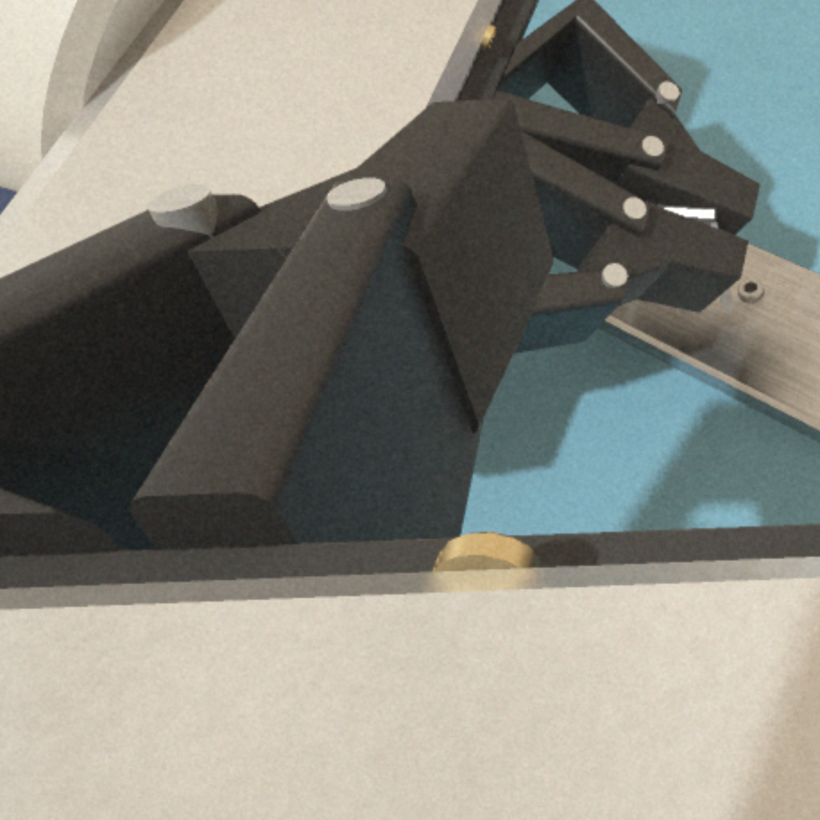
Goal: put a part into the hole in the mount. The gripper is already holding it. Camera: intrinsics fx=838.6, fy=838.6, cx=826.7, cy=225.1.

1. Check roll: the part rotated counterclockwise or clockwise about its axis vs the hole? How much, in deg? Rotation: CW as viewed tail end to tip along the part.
Can't tell exactly from this view: somewhere between 10° counterclockwise and 53° counterclockwise. A closer look or another angle would help.

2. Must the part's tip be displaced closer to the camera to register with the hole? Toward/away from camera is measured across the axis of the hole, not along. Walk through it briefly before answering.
Tip at (728, 308), hole at (750, 287)
Gap along the axis ≈ 2.6 mm
Pushed straight in, it lands at (729, 314)
Its miss has a component of 23.4 px closer to the camera
Scale that way ≈ 3.15 px/mm
Offset = 23.4 / 3.15 = 7.4 mm
Final answer: No

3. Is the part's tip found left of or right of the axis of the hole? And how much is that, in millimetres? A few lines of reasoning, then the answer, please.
Tip at (728, 308), hole at (750, 287)
Gap along the axis ≈ 2.6 mm
Pushed straight in, it lands at (729, 314)
Its miss has a component of 24.9 px left
Scale that way ≈ 4.02 px/mm
Offset = 24.9 / 4.02 = 6.2 mm
Final answer: Left, 6.2 mm

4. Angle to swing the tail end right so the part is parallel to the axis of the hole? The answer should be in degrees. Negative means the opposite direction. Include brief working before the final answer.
Tip at (728, 308)
30 mm back along its center line: (710, 225)
If it were straight, that would be at (713, 225)
The difference has a component of 2.8 px left
At about 4.61 px/mm, that's 2.8 / 4.61 = 0.6 mm
Its tail end leans asin(0.6 / 30) = 1° that way, so its tip points right
Final answer: 1

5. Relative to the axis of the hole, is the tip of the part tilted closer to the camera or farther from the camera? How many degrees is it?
Closer, 1°

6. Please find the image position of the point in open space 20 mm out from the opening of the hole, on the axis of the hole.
(742, 234)

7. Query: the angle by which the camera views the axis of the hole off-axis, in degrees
39°

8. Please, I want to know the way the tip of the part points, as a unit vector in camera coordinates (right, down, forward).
[0.05, 0.68, 0.73]

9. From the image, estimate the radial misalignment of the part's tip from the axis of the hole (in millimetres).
9.7 mm
